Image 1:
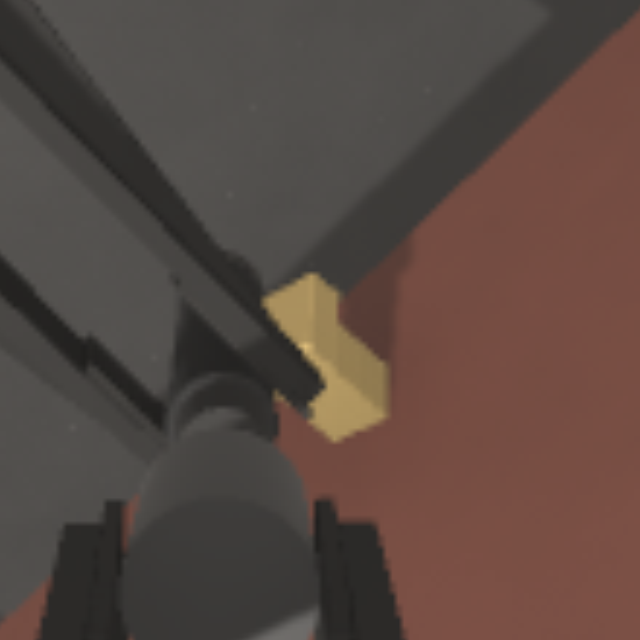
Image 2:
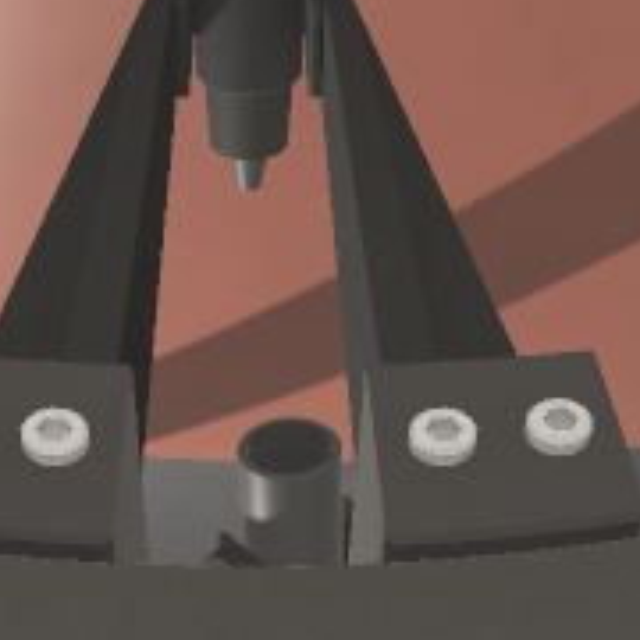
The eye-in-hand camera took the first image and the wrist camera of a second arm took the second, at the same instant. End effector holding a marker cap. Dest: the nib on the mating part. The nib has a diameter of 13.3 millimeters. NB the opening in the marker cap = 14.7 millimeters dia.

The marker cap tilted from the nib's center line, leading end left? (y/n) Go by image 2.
Yes

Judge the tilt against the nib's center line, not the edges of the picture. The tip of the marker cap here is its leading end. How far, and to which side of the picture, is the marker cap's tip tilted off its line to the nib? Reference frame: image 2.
2.8° to the left

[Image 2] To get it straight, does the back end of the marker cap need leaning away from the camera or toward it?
Away from the camera

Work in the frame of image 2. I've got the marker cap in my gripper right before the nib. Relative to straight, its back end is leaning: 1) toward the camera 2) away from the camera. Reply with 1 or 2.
1

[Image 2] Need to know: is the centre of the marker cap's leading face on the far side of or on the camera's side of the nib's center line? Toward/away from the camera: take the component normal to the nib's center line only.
Camera's side

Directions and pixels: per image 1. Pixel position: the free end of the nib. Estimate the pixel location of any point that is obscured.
[222, 467]

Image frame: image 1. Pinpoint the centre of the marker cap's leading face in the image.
[222, 510]

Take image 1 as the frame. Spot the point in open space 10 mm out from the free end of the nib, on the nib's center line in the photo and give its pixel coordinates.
[223, 489]

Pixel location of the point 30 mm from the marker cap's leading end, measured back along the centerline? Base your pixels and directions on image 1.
[220, 586]

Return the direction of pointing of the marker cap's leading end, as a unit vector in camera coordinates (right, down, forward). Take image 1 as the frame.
[0.00, -0.05, 1.00]

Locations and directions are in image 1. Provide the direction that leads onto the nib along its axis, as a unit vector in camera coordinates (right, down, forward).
[-0.01, -0.13, 0.99]

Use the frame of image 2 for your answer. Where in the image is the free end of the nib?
[248, 184]

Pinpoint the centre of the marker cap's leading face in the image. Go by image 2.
[289, 446]

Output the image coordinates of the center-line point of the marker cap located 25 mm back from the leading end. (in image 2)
[293, 546]

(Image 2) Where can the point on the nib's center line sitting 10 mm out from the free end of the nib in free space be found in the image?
[248, 237]

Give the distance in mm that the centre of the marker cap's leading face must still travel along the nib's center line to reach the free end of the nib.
49.8 mm

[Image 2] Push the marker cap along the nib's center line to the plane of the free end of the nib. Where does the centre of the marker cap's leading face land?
[294, 208]

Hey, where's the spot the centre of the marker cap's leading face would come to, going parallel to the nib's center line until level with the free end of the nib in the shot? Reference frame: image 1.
[221, 392]

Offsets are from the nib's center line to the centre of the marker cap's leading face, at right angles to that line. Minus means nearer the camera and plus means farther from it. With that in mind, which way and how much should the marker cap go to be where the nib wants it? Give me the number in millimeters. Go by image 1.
+10.1 mm

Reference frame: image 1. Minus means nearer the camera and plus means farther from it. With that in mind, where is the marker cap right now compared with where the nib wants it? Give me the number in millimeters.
-10.1 mm
